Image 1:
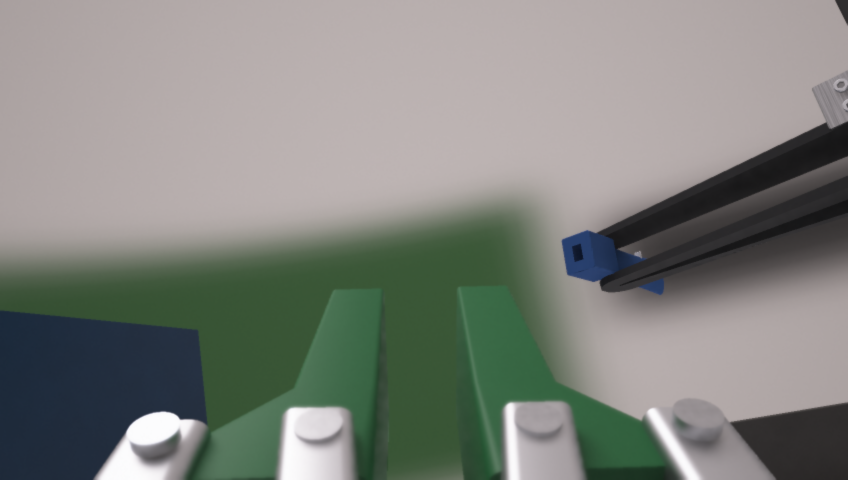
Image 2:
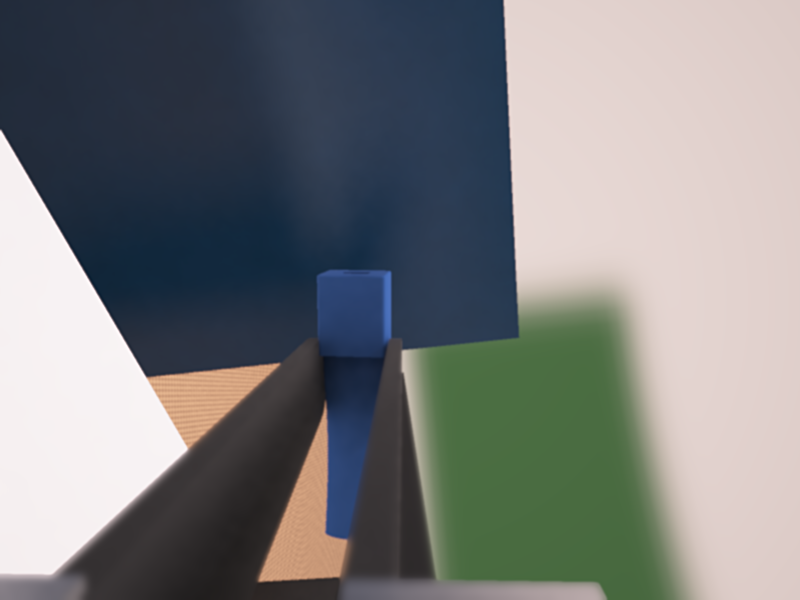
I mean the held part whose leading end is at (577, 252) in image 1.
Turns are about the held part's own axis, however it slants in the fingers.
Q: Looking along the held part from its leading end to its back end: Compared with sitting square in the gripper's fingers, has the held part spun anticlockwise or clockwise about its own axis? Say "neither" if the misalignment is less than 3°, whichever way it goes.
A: clockwise
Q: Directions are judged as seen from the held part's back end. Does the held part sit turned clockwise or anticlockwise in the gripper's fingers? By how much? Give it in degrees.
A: 4° anticlockwise
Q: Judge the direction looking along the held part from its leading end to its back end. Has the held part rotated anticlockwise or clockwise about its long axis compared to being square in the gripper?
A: clockwise
